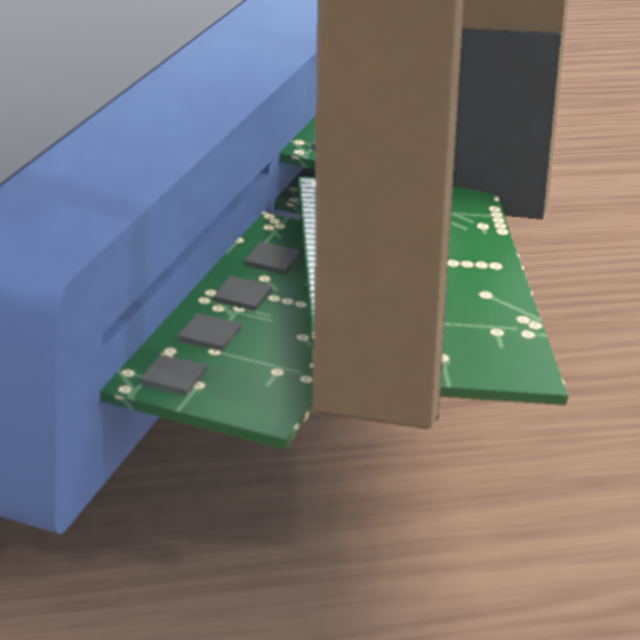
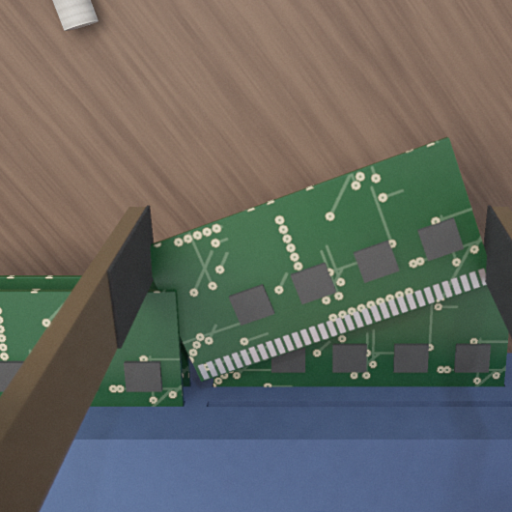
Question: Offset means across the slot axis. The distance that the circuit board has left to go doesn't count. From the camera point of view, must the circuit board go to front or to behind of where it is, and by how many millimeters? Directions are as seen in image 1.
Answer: To front, 4.0 mm

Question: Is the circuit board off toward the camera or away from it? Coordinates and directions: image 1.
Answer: away

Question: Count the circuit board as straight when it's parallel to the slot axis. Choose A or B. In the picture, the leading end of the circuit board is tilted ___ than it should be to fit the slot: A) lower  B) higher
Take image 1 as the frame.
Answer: A

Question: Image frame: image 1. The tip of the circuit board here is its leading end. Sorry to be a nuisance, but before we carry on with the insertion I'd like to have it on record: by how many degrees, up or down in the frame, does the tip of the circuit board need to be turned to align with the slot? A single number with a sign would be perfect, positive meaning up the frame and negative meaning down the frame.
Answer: +8°

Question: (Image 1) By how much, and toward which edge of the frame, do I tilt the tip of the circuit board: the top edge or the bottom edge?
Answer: 8° toward the top edge

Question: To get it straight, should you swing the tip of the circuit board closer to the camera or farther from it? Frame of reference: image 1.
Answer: farther

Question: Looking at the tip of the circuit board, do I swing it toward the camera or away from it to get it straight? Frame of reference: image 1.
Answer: Away

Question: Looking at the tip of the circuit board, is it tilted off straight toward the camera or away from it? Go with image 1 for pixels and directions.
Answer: Toward
